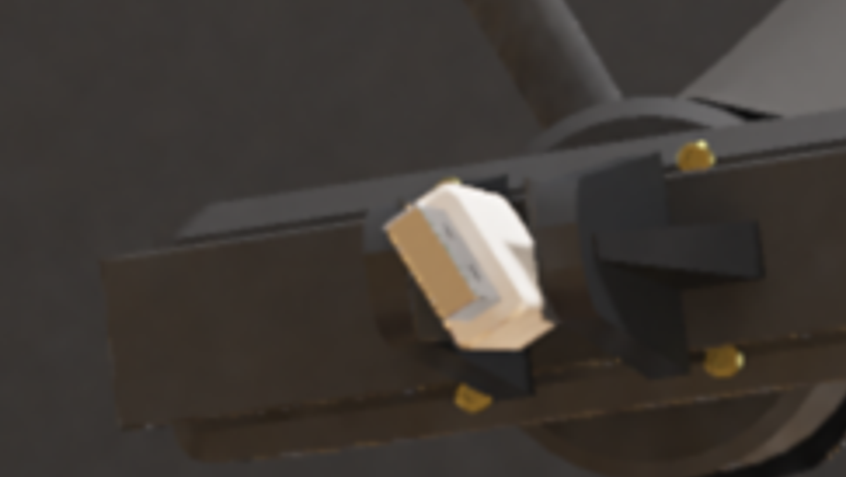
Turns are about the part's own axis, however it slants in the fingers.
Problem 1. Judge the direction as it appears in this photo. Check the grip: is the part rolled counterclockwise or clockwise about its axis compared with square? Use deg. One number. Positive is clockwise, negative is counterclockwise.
-26
